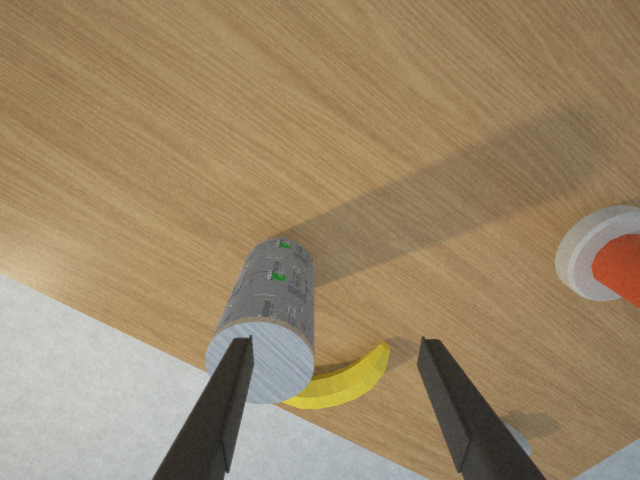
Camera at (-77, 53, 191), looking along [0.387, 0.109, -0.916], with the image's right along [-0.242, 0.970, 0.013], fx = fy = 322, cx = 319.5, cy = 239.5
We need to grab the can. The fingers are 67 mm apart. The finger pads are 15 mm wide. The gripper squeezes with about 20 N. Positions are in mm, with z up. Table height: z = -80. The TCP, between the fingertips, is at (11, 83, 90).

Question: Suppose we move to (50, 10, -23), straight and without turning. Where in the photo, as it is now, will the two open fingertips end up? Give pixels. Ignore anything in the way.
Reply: (174, 263) and (264, 264)

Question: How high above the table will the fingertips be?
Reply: 57 mm

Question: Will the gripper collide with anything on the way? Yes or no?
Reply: Yes

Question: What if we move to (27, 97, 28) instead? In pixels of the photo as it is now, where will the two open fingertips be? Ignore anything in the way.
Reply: (290, 299) and (401, 301)

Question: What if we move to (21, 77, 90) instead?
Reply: (233, 365) and (395, 366)

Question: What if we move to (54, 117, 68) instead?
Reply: (311, 393) and (436, 393)
